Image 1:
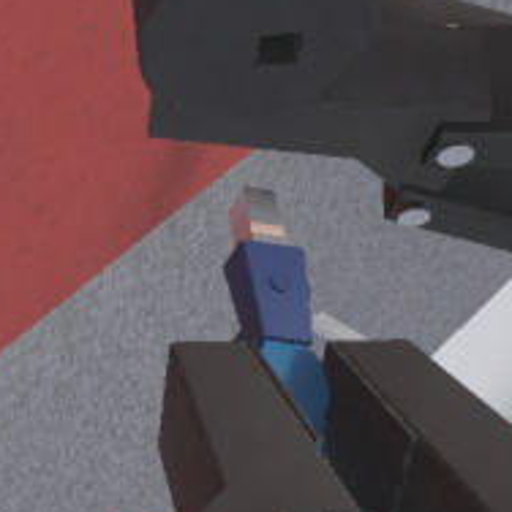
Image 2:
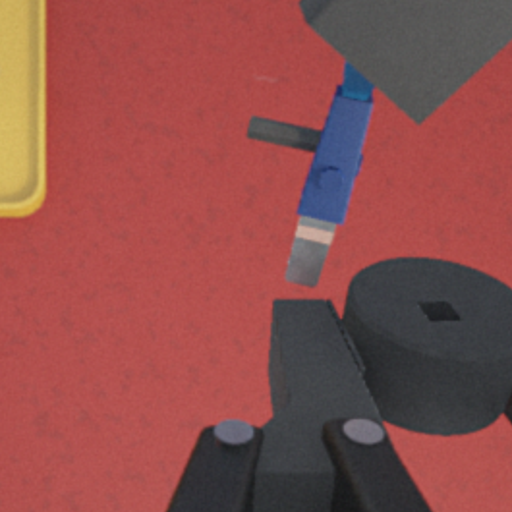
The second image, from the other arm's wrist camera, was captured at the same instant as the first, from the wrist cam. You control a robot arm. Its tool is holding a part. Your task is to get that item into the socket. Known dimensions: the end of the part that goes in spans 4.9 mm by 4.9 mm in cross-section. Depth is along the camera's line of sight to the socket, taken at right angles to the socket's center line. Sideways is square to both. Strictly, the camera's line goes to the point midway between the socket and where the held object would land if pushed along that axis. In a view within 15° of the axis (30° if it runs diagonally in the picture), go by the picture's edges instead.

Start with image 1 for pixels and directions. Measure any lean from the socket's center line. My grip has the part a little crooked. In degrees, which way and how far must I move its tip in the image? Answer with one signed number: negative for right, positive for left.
-2°

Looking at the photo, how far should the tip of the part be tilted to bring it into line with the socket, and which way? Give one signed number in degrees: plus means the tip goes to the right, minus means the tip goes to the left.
2°

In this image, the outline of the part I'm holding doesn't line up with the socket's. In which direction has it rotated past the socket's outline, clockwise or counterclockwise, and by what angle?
Clockwise, 20°.

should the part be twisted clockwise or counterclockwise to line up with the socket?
counterclockwise

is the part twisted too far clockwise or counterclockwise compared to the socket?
clockwise

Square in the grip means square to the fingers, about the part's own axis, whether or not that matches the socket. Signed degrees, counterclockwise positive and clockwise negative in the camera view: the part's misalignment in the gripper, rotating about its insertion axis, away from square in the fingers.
-11°

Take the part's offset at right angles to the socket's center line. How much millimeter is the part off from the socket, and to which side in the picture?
7 mm to the left

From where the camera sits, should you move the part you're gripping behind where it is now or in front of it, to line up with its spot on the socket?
In front

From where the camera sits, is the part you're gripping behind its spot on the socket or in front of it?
Behind

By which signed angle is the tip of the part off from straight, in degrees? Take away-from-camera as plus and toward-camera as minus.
+7°
